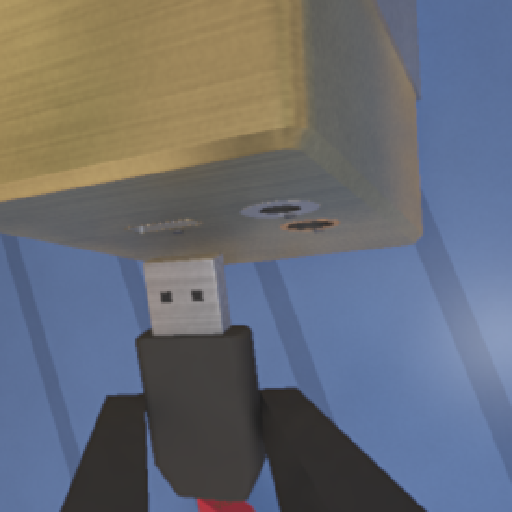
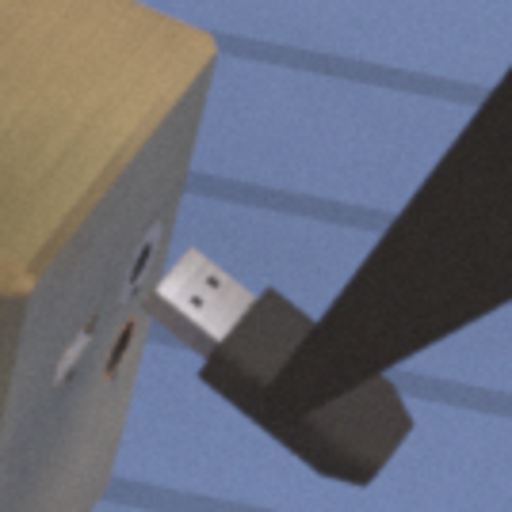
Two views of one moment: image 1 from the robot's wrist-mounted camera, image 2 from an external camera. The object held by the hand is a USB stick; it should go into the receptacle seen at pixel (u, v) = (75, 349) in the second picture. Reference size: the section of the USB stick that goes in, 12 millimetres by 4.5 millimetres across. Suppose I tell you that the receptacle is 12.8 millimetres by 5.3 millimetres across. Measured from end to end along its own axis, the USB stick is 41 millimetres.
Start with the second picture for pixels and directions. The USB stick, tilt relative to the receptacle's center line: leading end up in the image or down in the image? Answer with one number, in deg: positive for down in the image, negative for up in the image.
-14
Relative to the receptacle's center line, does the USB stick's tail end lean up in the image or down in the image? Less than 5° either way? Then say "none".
Down
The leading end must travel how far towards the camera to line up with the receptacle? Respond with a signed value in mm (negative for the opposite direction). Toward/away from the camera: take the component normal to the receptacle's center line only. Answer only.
-1
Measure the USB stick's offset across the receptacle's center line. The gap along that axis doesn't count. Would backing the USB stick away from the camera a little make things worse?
No
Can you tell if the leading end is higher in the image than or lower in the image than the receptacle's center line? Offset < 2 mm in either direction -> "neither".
Higher
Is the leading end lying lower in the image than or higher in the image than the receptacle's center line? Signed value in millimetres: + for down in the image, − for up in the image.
-14
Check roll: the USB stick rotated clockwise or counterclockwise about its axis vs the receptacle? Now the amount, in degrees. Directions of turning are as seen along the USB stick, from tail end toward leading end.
Clockwise, 3°
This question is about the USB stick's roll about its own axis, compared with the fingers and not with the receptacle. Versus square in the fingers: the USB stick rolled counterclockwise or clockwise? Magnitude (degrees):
Counterclockwise, 26°
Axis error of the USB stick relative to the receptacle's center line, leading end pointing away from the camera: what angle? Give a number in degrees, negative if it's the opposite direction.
-10
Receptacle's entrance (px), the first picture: (163, 226)
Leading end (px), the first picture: (182, 257)
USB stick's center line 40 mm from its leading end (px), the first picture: (213, 489)
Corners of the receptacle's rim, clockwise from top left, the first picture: (125, 228), (189, 219), (202, 223), (140, 232)
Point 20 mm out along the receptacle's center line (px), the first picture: (168, 339)
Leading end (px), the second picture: (165, 276)
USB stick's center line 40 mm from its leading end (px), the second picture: (387, 453)
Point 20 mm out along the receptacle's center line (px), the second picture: (201, 406)
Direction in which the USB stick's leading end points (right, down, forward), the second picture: [-0.78, -0.63, 0.01]
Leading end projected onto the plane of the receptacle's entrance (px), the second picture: (117, 254)
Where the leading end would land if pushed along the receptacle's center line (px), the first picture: (179, 208)
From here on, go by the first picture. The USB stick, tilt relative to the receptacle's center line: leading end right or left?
Left
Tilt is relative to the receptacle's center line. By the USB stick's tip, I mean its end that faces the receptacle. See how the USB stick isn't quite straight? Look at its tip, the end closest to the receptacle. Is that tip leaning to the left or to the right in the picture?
Left
